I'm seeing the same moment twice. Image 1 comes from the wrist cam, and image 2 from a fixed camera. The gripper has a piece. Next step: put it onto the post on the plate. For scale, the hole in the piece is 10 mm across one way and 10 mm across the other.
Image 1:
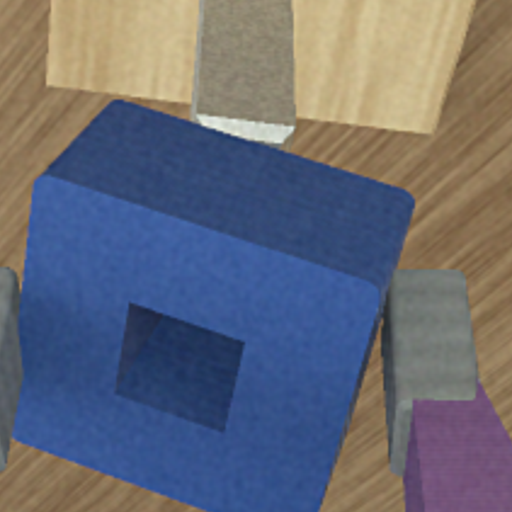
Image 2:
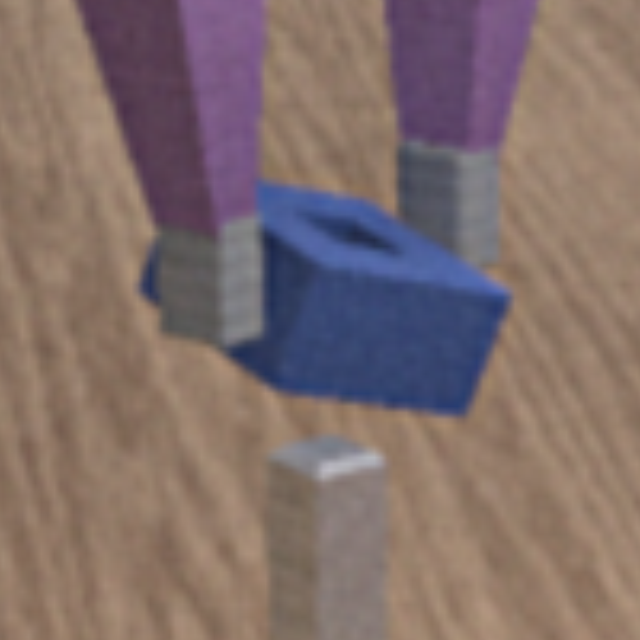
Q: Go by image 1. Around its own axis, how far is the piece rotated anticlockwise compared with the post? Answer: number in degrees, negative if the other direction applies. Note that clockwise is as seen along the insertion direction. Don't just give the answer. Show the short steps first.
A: Across its leading end, its midline runs from (90, 224) to (380, 322)
Matched to the post, that would run from (90, 225) to (380, 322)
So it's rolled about 0°
Final answer: 0
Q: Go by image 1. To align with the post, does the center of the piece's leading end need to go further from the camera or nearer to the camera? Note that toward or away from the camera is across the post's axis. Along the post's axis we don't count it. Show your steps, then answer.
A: Image 1: leading end at (232, 272), post at (238, 166)
Image 2: leading end at (300, 354), post at (326, 448)
Let g be the gap along the axis, d the offset away from image 1's camera, and s the offset to the right in image 1
s ≈ -0.3 mm
In image 1 it looks 9.8 mm out along the axis: 0.65 g + 0.76 d = 9.8
In image 2 it looks 10.4 mm out along the axis: 0.94 g + 0.24 d - 0.23 s = 10.4
Solving: g = 9.8 mm, d = 4.5 mm
Final answer: nearer
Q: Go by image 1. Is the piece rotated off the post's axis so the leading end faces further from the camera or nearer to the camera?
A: further
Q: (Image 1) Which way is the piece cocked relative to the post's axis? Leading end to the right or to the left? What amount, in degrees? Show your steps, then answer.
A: Leading end at (232, 272)
10 mm back along its center line: (196, 334)
If it were straight, that would be at (230, 356)
The difference has a component of 33.6 px to the left
At about 11.66 px/mm, that's 33.6 / 11.66 = 2.9 mm
Its rear end leans asin(2.9 / 10) = 17° that way, so its leading end points to the right
Final answer: right, 17°
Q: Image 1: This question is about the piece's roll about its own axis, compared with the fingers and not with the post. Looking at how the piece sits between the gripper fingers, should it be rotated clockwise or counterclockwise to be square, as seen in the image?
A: Counterclockwise
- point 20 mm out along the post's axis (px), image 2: (326, 275)
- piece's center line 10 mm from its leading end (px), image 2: (331, 271)
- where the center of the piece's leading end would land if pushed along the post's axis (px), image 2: (300, 438)
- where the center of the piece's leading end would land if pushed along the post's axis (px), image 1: (235, 201)
